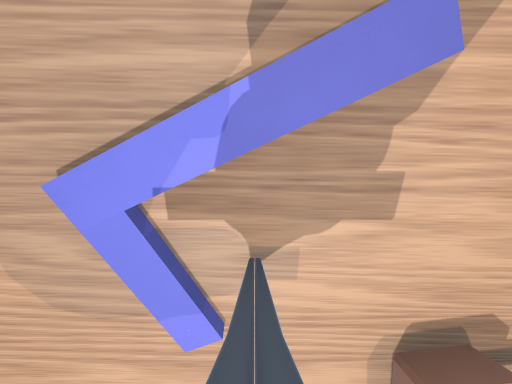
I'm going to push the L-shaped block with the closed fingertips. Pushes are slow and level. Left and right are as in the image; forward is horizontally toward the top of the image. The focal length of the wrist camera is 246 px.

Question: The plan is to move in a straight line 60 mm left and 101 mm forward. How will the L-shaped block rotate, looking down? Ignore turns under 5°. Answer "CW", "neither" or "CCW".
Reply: neither
